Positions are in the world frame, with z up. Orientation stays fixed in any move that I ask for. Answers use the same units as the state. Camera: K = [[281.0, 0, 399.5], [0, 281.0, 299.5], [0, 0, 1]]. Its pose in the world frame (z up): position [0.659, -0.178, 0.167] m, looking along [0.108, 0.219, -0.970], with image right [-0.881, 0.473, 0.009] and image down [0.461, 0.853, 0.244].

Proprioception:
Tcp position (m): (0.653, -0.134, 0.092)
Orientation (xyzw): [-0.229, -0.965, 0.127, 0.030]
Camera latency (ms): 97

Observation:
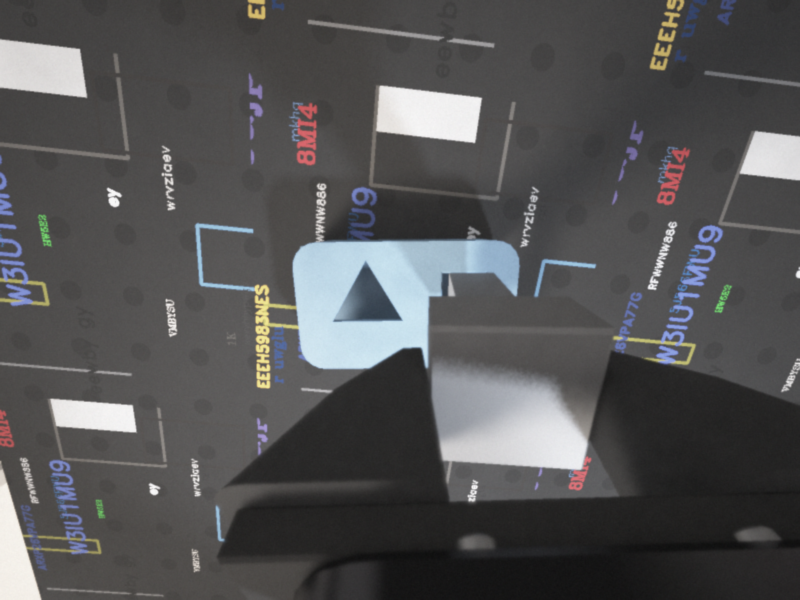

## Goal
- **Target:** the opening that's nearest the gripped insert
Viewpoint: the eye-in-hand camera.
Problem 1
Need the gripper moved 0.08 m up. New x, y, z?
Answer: (0.653, -0.134, 0.172)
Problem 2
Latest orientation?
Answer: [-0.229, -0.965, 0.127, 0.030]
